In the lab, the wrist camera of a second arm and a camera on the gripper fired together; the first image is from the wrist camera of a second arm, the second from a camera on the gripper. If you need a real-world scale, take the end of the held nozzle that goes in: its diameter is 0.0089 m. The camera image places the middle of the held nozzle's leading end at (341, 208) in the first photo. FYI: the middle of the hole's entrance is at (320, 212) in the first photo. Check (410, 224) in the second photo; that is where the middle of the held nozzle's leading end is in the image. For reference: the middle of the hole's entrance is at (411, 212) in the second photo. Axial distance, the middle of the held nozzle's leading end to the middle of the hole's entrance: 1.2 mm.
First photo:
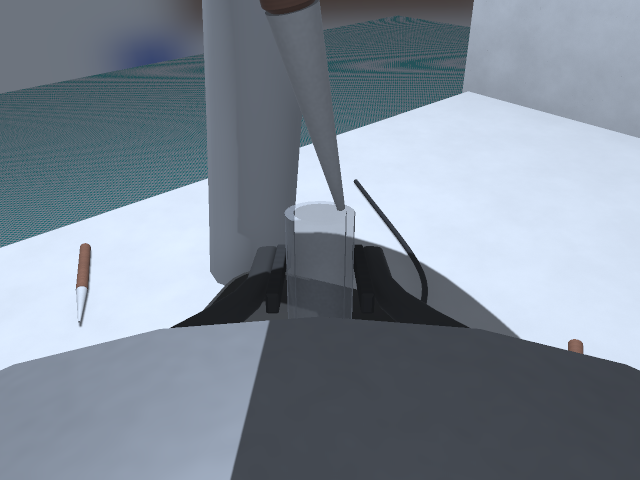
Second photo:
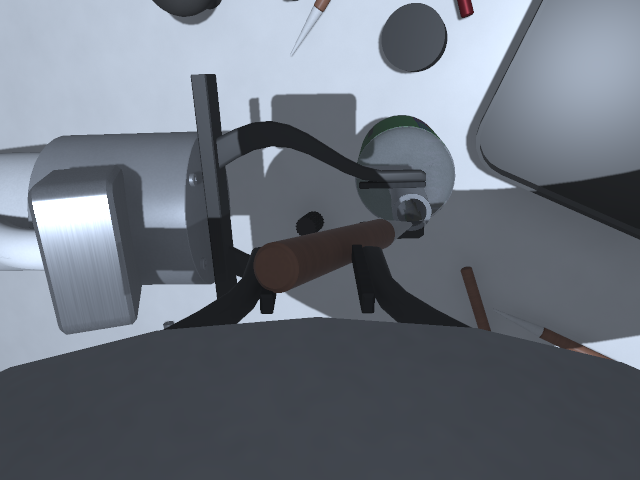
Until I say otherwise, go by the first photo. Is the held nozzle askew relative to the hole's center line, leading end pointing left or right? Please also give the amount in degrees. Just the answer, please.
Right, 12°
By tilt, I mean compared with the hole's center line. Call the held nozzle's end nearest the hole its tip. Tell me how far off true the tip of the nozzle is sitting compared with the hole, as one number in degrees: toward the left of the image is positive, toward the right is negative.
-12°
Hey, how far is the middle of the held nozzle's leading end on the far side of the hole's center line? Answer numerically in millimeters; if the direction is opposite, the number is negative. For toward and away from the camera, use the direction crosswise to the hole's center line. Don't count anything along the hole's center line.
-0.5
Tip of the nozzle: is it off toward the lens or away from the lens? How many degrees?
Away from the lens, 17°
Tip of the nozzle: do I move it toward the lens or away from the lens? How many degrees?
Toward the lens, 17°
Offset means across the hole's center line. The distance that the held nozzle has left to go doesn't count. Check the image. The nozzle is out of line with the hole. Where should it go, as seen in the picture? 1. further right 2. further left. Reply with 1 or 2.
2
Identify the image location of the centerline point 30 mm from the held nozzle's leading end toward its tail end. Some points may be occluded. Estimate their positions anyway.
(307, 71)
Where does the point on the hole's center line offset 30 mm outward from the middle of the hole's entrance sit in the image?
(320, 63)
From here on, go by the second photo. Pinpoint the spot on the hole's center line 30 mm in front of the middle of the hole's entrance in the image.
(416, 237)
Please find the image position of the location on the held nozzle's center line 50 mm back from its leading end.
(372, 236)
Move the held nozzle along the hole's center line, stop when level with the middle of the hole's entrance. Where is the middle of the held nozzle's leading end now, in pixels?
(409, 223)
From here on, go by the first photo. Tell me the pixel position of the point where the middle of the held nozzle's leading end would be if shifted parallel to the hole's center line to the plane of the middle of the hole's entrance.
(340, 213)
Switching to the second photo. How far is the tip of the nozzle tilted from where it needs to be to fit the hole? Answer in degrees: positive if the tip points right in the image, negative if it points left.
+13°
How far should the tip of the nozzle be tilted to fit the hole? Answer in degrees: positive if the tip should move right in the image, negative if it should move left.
-13°
